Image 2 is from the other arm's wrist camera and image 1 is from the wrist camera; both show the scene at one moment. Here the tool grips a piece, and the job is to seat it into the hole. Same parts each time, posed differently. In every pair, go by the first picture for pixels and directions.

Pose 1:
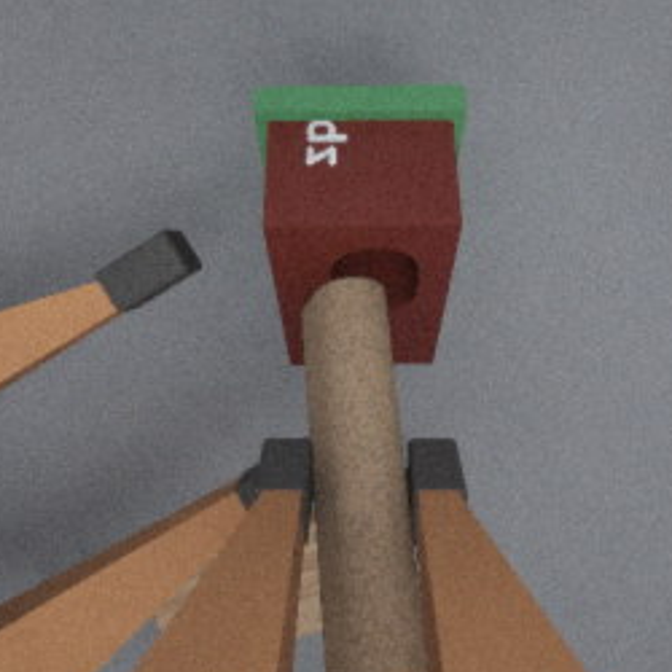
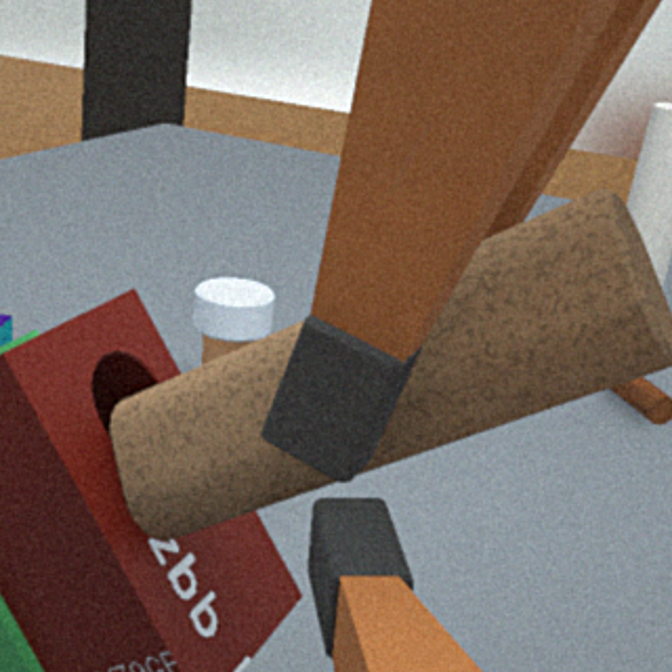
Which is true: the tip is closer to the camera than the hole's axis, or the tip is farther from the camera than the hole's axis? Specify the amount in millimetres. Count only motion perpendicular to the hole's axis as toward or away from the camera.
farther, 4.9 mm
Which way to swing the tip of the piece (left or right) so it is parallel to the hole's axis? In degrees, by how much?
right, 4°
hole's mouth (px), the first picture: (374,284)

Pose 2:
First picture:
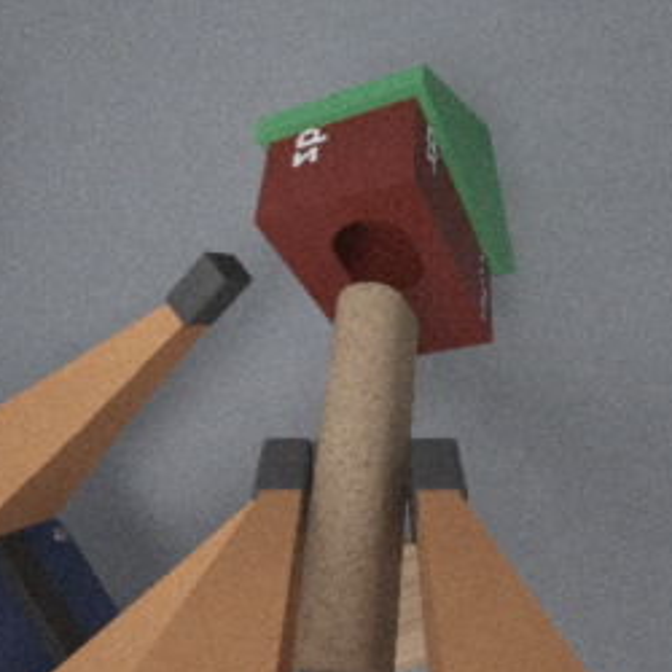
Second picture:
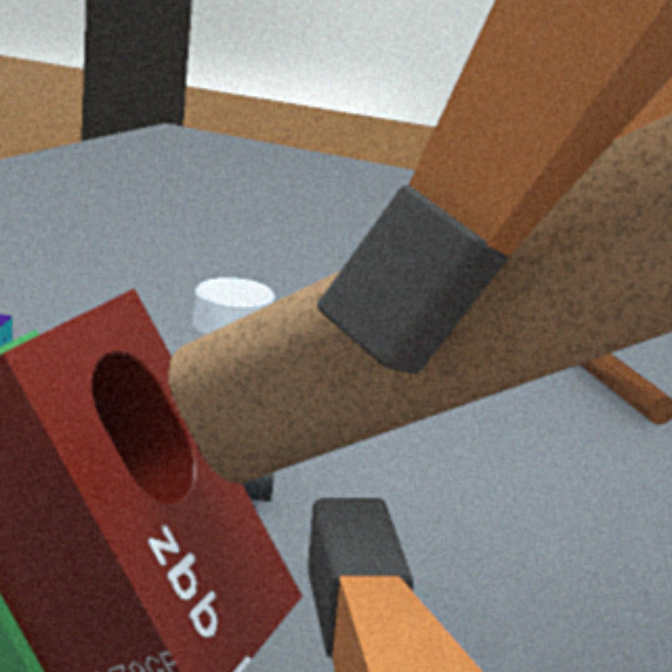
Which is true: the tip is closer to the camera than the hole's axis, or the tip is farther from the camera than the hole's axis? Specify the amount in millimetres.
farther, 2.4 mm
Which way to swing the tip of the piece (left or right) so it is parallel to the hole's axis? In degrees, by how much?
left, 2°
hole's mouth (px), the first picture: (379,260)

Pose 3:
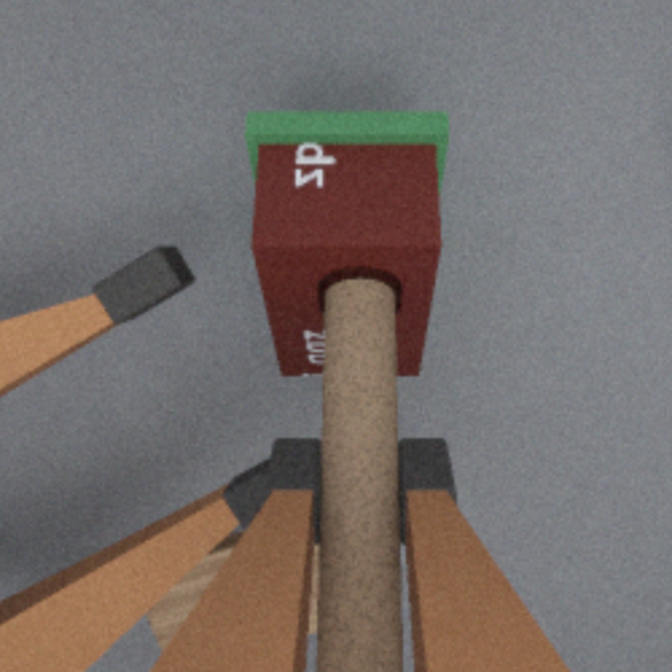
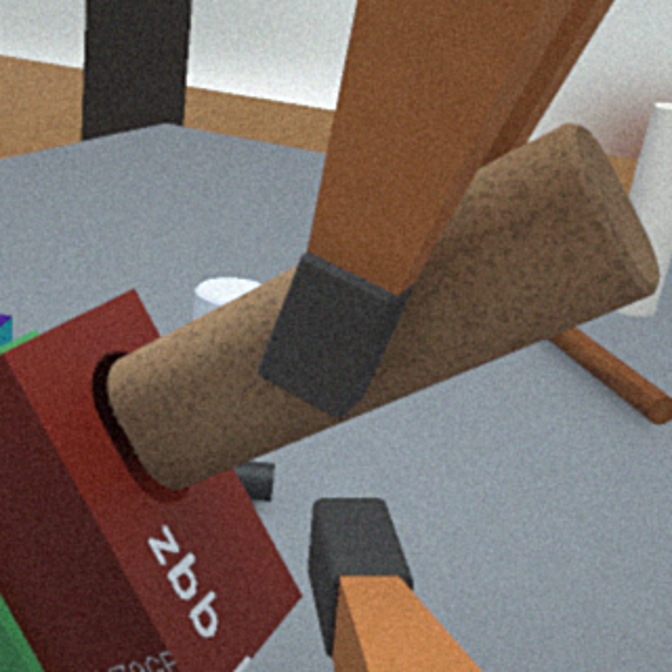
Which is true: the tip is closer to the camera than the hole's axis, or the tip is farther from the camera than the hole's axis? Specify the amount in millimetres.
0.0 mm
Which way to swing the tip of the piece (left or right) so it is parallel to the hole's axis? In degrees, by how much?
0°
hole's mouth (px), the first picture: (359,299)

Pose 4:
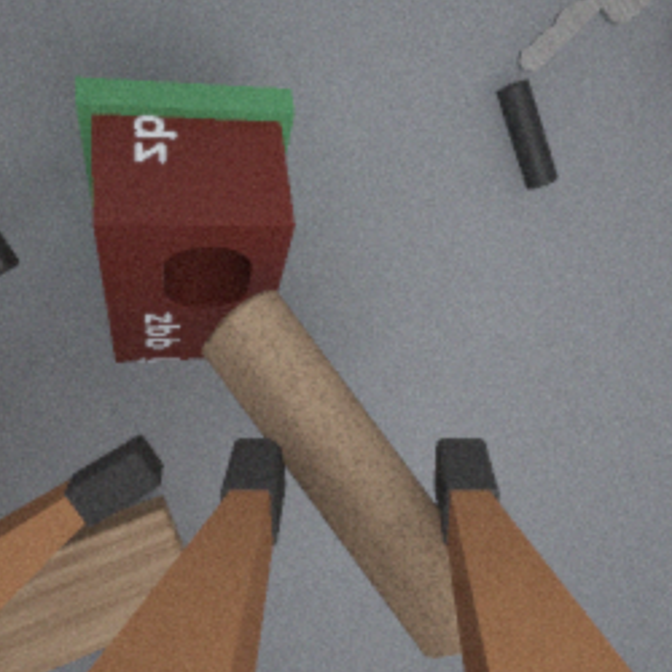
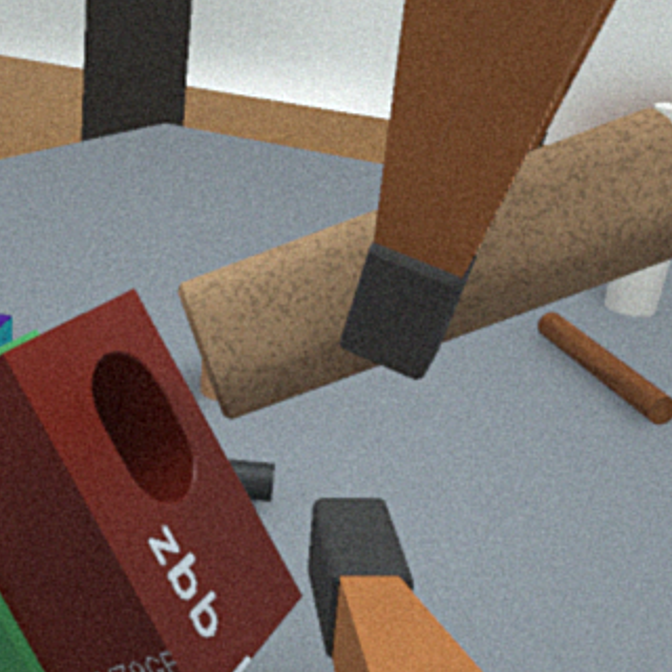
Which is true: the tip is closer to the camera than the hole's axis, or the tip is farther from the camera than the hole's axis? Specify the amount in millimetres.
closer, 5.3 mm
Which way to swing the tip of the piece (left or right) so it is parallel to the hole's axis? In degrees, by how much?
right, 30°
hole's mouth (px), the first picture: (207,281)

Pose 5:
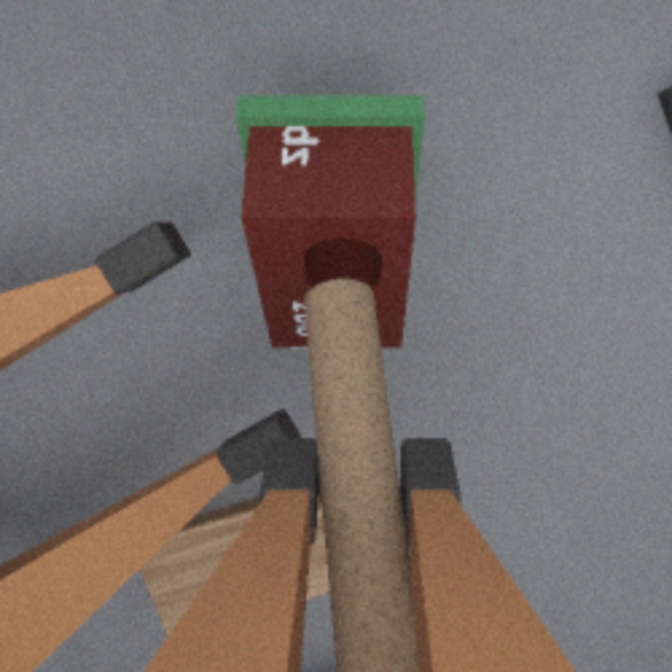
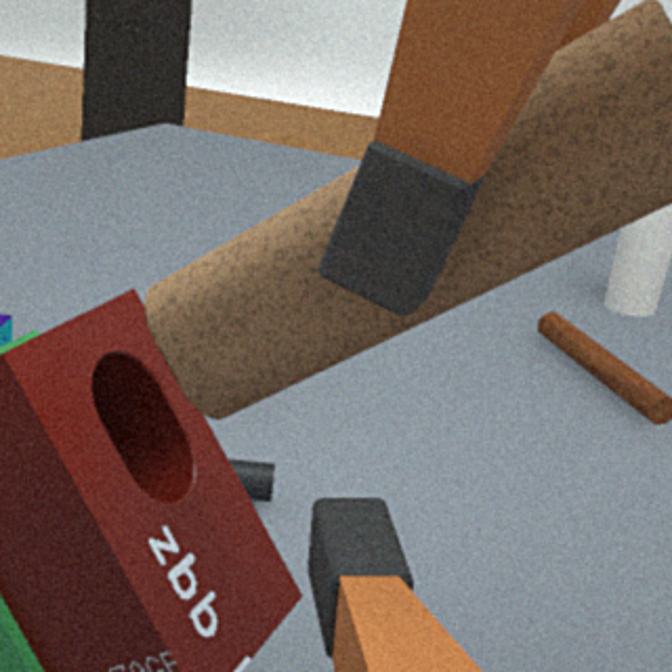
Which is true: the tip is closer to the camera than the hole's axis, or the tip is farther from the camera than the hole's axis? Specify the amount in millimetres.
closer, 7.0 mm
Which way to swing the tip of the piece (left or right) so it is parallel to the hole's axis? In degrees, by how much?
right, 6°
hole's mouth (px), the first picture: (342,271)
